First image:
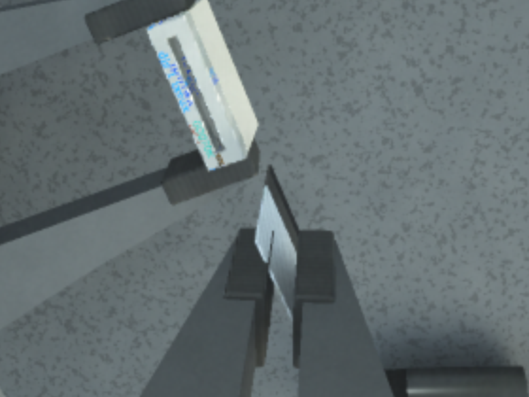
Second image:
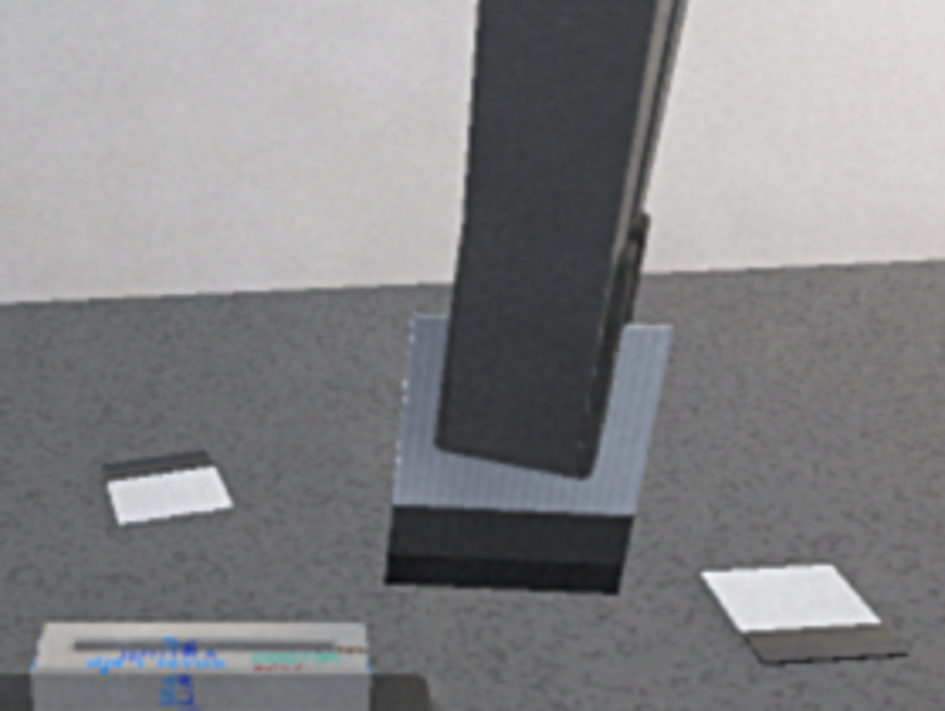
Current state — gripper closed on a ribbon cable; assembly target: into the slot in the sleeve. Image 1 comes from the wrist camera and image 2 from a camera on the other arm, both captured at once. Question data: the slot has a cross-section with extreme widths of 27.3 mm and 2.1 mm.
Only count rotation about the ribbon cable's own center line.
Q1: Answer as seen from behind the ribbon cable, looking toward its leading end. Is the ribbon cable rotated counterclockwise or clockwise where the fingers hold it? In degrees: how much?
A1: counterclockwise, 22 deg
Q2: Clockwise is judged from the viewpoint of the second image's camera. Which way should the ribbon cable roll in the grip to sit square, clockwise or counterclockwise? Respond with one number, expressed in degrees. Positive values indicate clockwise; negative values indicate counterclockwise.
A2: 22
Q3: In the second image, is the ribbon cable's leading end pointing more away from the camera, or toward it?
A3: away
